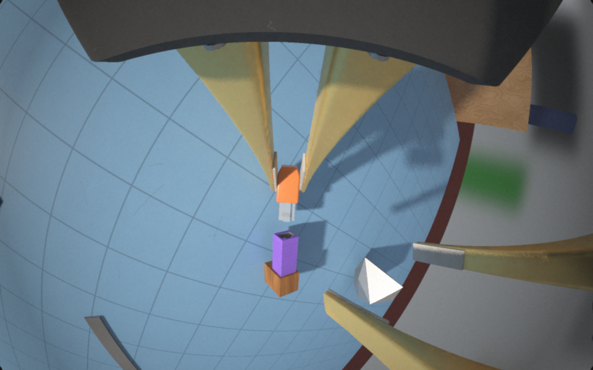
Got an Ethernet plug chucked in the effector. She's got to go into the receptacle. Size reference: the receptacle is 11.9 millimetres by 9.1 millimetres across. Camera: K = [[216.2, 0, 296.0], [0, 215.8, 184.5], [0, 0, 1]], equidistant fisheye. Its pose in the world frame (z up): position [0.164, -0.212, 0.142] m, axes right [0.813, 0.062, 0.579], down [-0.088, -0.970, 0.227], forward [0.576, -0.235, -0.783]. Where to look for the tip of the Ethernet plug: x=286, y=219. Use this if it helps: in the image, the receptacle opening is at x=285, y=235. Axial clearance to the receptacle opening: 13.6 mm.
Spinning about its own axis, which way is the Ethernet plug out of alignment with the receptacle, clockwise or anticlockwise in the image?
It's out clockwise.
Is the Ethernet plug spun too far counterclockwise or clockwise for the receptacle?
Clockwise
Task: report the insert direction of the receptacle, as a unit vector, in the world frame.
[0.00, -1.00, 0.00]
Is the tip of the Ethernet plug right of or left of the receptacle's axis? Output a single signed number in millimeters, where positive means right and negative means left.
0.0
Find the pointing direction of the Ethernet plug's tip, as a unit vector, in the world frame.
[0.00, -1.00, 0.00]
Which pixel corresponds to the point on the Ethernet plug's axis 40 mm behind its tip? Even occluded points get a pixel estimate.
x=289, y=166
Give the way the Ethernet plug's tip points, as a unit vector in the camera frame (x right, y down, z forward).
[-0.06, 0.97, 0.24]
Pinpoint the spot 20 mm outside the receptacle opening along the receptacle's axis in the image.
x=286, y=211
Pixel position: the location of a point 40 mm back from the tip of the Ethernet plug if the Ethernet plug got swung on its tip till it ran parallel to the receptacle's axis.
x=289, y=166
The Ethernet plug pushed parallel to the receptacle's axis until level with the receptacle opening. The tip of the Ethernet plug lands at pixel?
x=285, y=235
